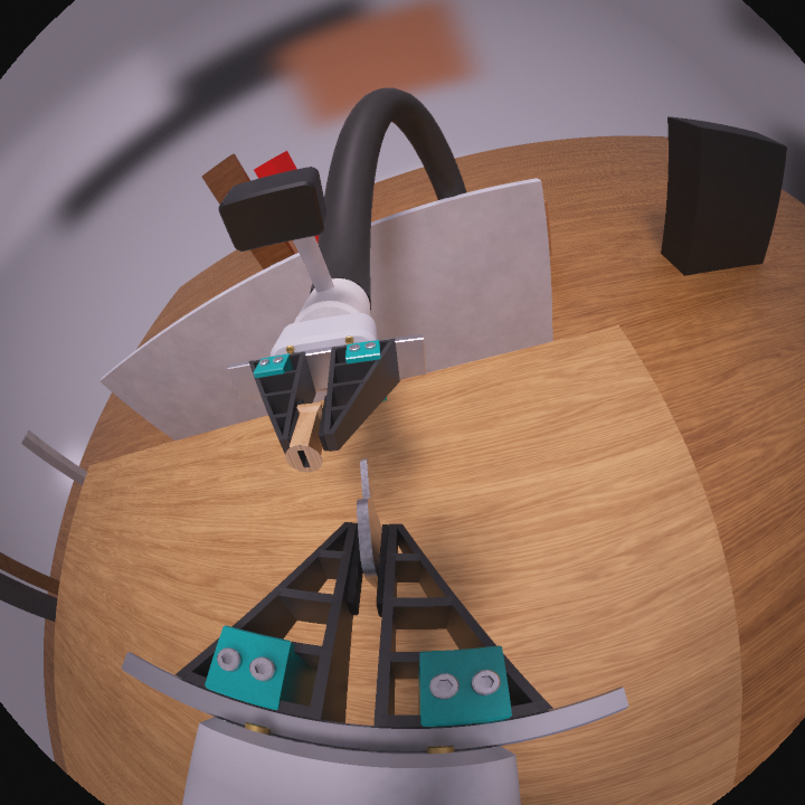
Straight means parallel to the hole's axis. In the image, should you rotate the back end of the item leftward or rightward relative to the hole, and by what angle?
Leftward, 7°
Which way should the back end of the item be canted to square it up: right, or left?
It should be canted left.
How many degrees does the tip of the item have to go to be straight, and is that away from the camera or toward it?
9°, away from the camera
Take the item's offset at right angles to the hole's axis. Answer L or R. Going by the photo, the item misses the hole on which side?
R
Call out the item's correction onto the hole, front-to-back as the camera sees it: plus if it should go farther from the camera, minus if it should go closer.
+7 mm
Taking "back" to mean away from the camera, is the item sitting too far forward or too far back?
too far forward
